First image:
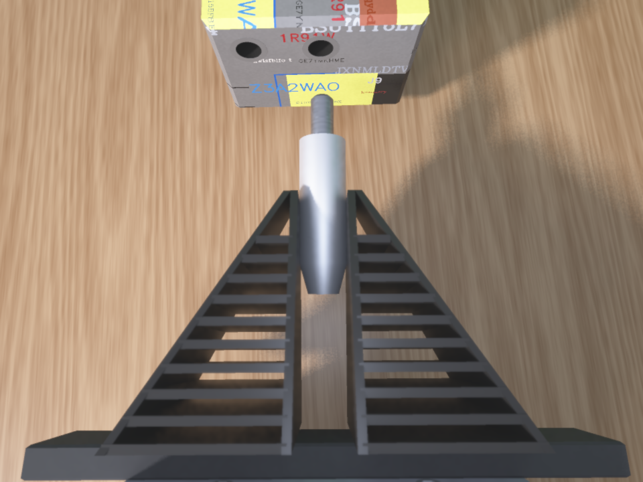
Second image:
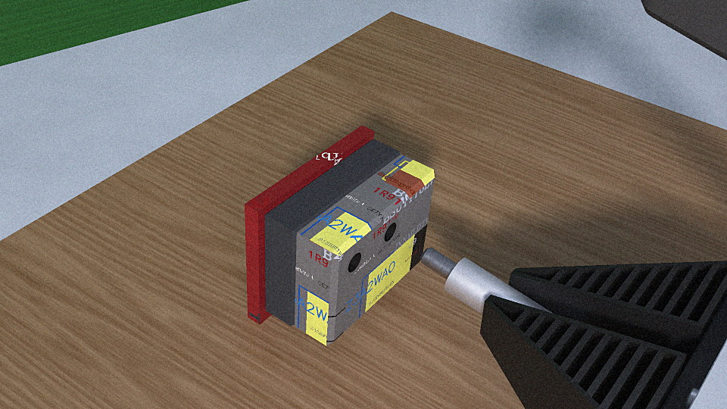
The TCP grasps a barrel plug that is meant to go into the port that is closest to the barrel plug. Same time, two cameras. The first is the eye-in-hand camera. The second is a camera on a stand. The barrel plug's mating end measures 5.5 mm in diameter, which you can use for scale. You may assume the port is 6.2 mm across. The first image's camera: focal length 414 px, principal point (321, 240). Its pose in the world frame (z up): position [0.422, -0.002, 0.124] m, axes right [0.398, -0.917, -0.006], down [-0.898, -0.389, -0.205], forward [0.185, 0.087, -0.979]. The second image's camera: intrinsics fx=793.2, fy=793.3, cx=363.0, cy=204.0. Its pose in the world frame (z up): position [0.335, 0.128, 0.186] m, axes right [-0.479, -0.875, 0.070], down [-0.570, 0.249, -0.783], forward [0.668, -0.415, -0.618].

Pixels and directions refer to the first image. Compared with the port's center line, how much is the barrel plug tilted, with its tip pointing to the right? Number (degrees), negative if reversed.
1

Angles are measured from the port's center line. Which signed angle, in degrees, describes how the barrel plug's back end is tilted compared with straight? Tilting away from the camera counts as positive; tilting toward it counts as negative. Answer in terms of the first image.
+6°

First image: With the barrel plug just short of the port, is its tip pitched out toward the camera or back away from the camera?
Out toward the camera

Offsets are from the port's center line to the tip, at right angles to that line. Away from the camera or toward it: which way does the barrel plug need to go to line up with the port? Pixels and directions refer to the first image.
toward

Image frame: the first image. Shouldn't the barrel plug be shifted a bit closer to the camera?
Yes

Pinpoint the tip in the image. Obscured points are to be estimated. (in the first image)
(322, 97)

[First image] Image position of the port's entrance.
(320, 48)

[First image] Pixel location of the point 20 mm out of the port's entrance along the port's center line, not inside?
(322, 123)

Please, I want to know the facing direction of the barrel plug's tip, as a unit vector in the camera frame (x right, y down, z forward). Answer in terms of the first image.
[-0.01, -1.00, 0.10]

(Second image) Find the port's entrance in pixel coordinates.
(390, 232)

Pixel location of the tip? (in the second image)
(424, 253)

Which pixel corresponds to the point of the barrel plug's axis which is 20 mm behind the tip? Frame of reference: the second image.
(481, 291)

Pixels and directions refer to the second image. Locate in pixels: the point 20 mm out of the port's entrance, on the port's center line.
(447, 262)

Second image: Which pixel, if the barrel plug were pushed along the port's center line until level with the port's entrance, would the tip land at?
(389, 235)

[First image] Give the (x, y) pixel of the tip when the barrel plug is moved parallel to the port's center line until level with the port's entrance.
(320, 52)
